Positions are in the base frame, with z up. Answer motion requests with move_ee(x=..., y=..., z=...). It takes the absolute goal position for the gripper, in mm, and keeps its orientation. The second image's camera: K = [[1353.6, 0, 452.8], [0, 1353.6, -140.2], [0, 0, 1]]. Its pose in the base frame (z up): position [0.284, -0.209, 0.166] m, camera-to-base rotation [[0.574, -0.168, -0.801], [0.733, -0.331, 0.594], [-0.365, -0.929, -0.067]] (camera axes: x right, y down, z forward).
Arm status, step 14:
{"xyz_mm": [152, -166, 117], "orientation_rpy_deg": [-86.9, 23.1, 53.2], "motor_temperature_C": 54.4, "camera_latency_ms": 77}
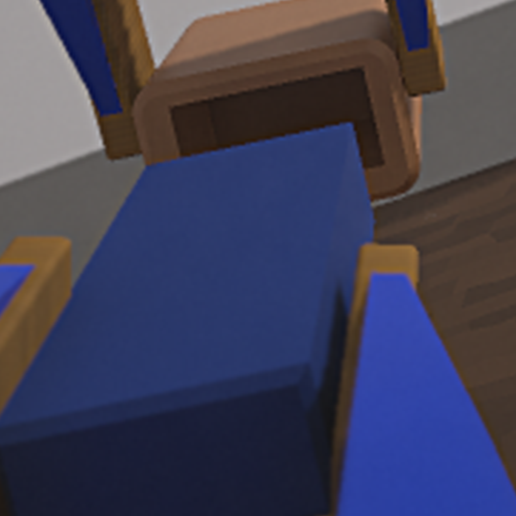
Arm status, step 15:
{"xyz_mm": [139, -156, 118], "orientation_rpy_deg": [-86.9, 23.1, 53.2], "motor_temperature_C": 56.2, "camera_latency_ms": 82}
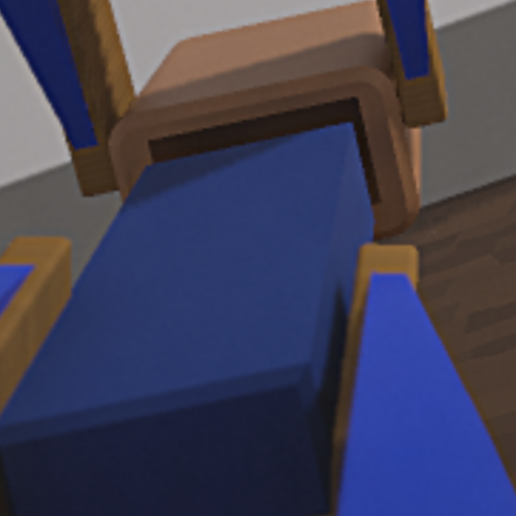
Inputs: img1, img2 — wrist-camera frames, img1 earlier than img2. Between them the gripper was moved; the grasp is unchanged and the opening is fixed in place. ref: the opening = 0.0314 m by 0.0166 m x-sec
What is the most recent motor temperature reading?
56.2 C
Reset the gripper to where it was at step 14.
move_ee(x=152, y=-166, z=117)
